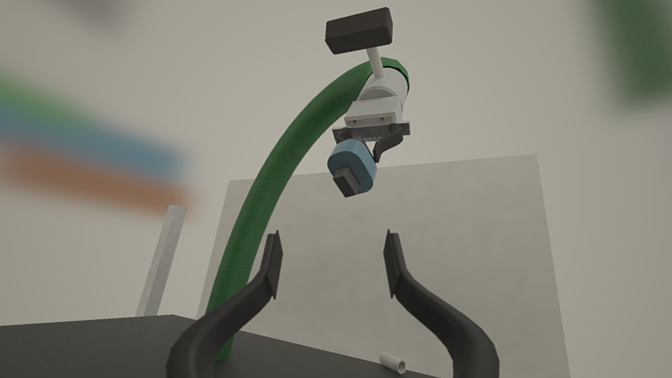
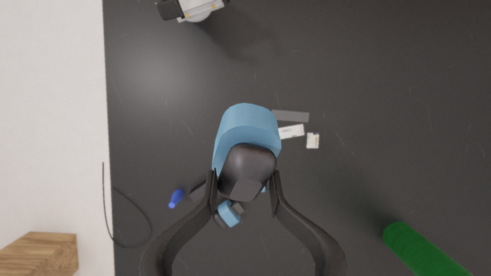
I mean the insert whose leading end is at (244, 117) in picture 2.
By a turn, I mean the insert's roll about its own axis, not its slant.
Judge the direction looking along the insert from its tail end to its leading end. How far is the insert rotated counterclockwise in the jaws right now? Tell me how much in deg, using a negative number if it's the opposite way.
-18
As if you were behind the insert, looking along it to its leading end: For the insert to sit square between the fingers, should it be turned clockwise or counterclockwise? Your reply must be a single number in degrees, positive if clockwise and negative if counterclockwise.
-18
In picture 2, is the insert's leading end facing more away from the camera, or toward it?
Away
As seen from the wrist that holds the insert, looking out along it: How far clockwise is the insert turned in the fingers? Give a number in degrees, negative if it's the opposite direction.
18
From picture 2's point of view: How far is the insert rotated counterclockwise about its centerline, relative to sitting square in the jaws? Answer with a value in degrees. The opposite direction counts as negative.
-18
